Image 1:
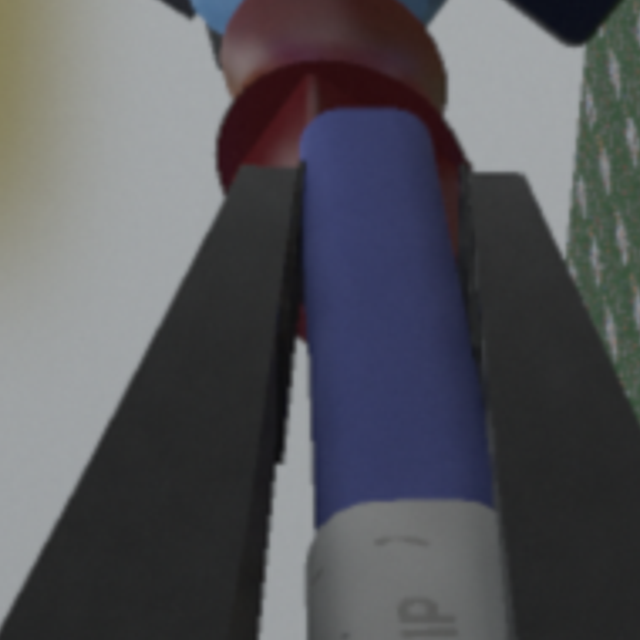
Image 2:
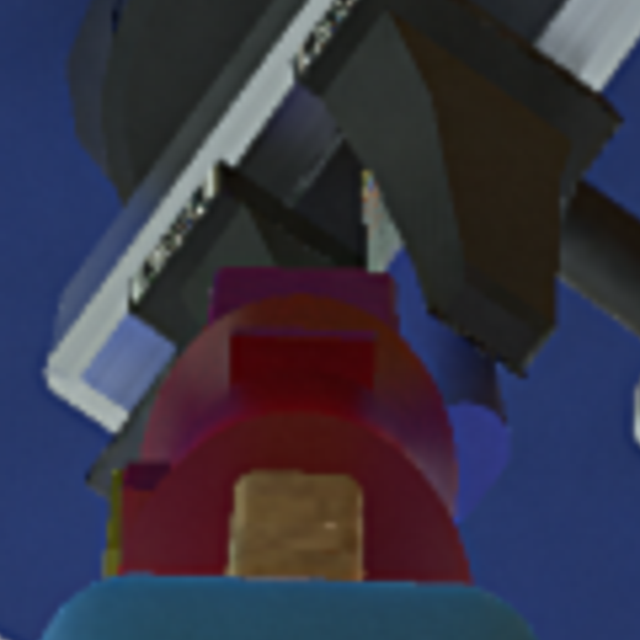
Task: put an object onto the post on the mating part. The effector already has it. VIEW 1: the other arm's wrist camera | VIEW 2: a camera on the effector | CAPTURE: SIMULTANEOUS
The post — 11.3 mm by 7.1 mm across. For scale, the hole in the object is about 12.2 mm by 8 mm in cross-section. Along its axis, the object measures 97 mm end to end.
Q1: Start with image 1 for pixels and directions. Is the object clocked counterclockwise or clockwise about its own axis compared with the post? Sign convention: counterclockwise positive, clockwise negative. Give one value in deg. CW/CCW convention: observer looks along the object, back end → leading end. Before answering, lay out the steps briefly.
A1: Across its leading end, its midline runs from [269, 233] to [438, 339]
Matched to the post, that would run from [250, 287] to [458, 285]
So it's rolled about 34° counterclockwise
Answer: 34

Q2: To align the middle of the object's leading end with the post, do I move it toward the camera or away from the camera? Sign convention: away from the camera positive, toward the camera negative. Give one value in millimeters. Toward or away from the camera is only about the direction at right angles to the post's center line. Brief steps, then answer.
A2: Image 1: leading end at [354, 286], post at [365, 148]
Image 2: leading end at [301, 382], post at [448, 467]
Let g be the gap along the axis, d the offset away from image 1's camera, and s the offset to the right in image 1
s ≈ -2.2 mm
In image 1 it looks -11.5 mm out along the axis: 0.42 g - 0.91 d - 0.01 s = -11.5
In image 2 it looks -10.5 mm across the axis (right is positive): -0.66 d + 0.76 s = -10.5
Solving: g = 1.5 mm, d = 13.4 mm
Answer: -13.4

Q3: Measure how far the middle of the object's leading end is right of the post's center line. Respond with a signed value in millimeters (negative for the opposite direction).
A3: -2.2
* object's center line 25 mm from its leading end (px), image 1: [343, 162]
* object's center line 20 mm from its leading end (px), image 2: [299, 469]
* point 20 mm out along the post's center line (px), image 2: [459, 562]
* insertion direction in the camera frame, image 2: [0.00, -0.17, 0.99]
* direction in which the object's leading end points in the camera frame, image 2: [0.00, -0.17, 0.99]
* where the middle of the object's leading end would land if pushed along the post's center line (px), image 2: [301, 375]
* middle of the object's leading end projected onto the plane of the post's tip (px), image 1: [355, 296]
